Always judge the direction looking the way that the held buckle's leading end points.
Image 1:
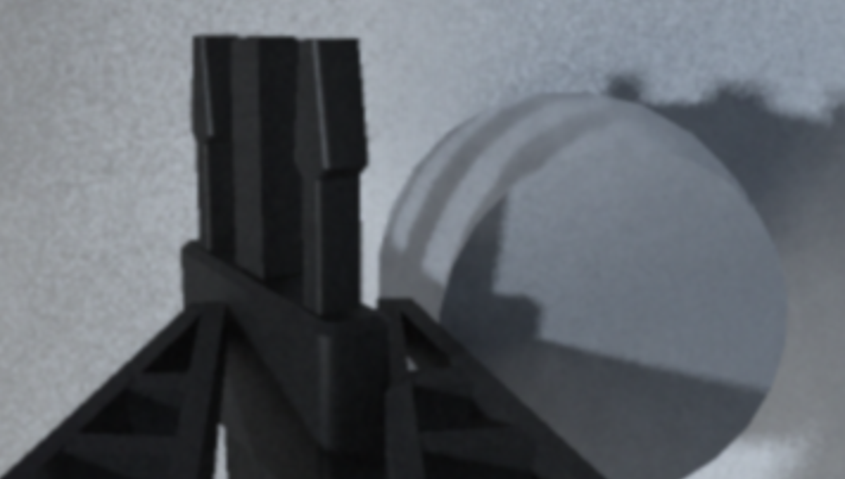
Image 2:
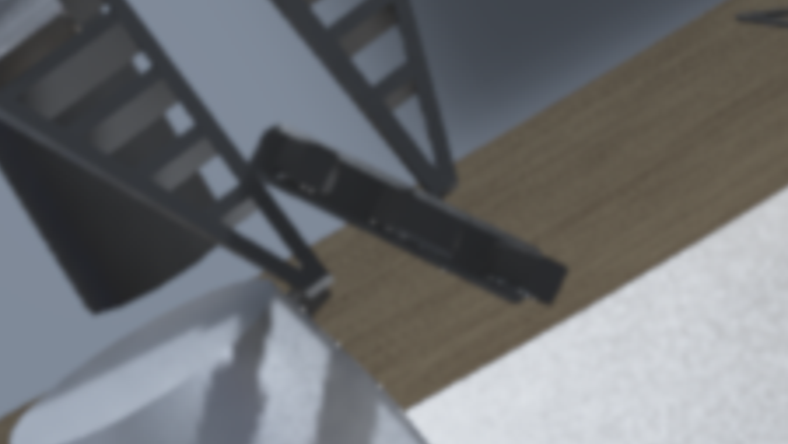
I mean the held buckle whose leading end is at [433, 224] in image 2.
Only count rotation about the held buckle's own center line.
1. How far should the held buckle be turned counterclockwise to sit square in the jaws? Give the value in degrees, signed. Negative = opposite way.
28

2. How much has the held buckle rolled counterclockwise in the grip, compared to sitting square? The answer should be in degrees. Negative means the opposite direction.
-28
